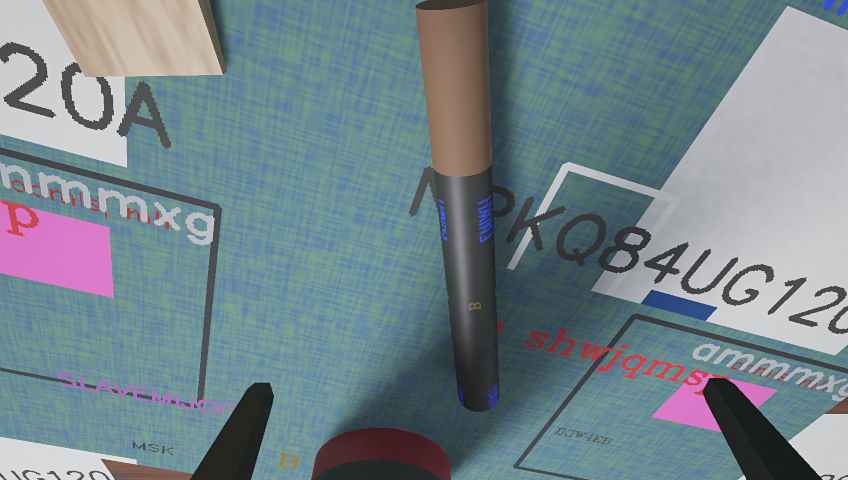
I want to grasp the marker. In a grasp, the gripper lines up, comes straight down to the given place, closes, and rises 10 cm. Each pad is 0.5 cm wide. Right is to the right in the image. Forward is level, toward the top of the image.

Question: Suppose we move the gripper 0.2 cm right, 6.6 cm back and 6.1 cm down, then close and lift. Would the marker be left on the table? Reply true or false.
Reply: false

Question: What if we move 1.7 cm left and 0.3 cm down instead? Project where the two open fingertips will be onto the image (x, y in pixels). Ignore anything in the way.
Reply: (192, 378) and (614, 373)

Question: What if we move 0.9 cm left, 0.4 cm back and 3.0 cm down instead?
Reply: (270, 301) and (607, 296)

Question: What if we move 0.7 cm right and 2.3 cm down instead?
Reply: (328, 307) and (689, 303)

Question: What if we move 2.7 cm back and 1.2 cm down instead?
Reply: (304, 418) and (644, 415)

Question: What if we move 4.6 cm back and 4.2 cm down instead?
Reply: (332, 373) and (595, 370)

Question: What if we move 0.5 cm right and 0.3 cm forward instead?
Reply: (297, 379) and (739, 374)
